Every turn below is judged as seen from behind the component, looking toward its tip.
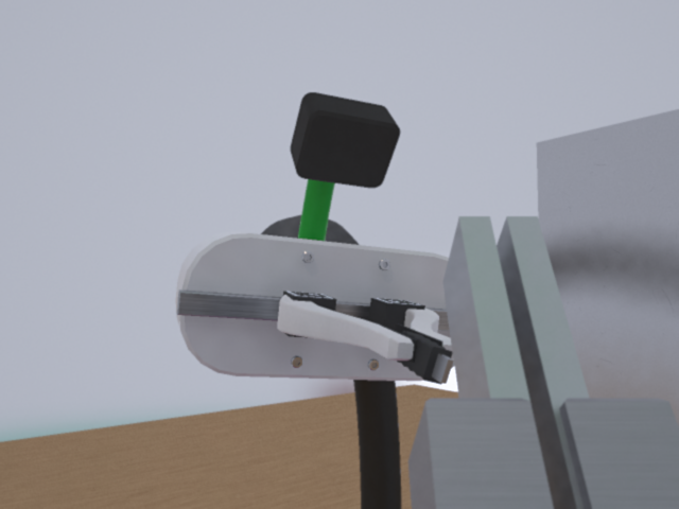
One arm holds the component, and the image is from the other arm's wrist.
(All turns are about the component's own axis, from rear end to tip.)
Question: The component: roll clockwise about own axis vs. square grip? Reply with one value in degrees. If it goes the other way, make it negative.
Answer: -10

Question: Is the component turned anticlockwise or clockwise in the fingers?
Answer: Anticlockwise
